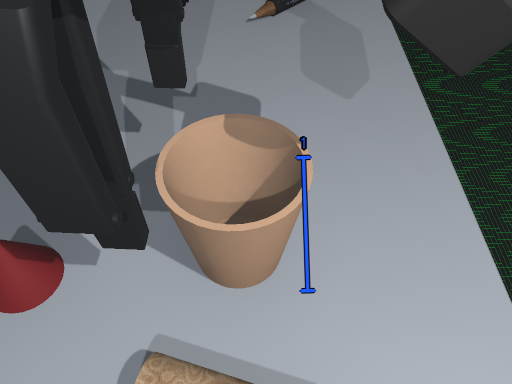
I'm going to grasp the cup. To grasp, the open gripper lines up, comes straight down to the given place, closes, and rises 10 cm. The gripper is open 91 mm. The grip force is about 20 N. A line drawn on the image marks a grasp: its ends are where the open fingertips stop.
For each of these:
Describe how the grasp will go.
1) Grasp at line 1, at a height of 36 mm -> It slips out as the fingers close.
